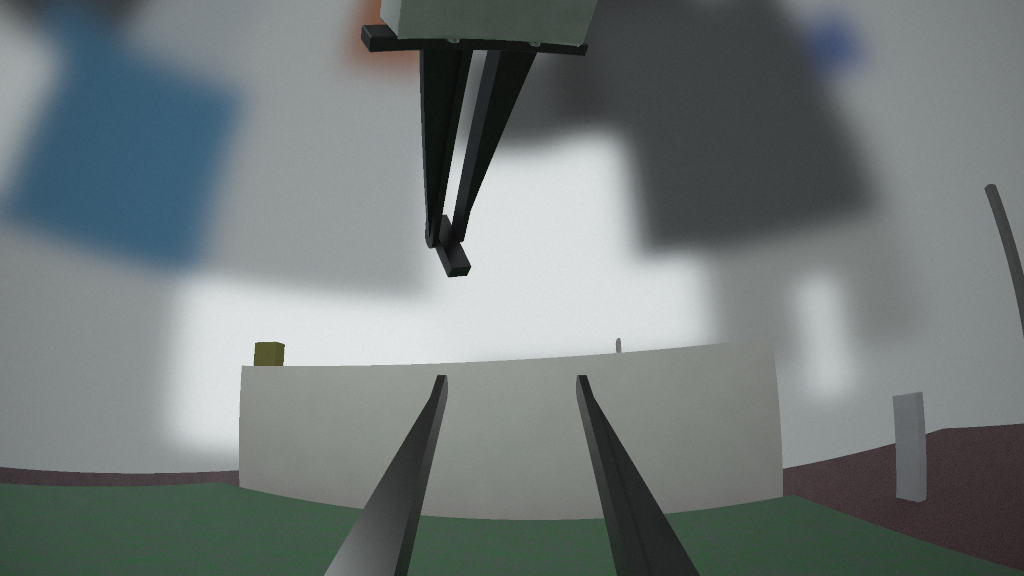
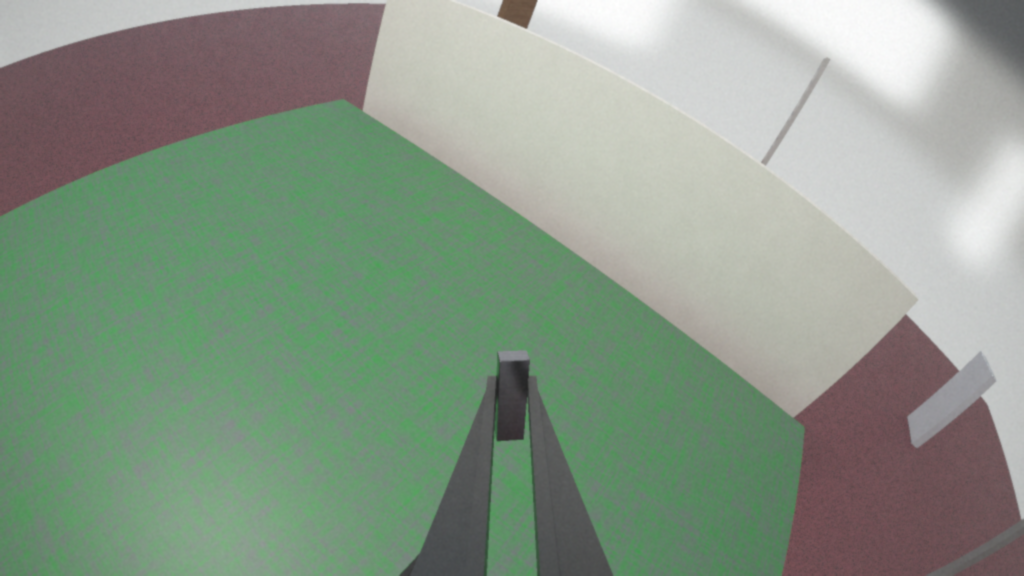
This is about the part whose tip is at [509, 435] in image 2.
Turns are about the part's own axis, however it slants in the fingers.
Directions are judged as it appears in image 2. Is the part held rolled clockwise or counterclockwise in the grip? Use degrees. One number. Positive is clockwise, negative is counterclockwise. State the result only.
-9
